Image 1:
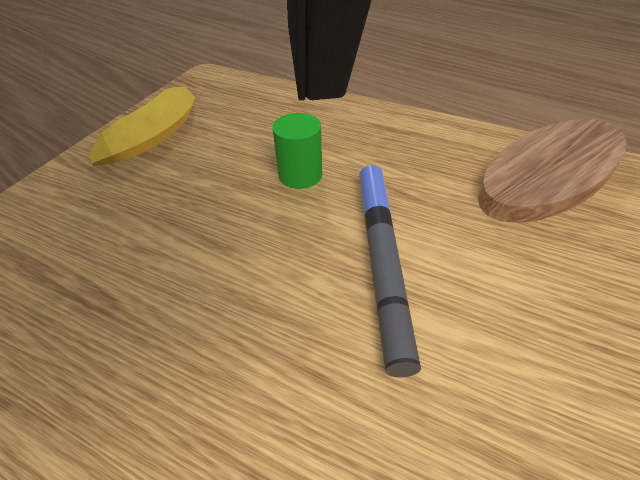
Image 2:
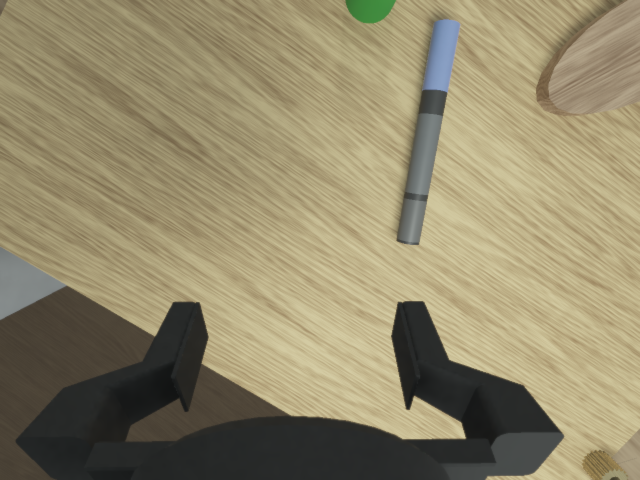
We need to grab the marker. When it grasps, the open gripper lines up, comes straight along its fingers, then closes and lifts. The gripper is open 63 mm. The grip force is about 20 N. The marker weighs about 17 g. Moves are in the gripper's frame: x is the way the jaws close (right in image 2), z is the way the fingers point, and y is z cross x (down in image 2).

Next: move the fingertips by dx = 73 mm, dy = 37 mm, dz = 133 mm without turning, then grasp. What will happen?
It's held firmly, and lifts cleanly.

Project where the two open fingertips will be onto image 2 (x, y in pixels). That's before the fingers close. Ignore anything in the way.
[367, 203] and [460, 203]
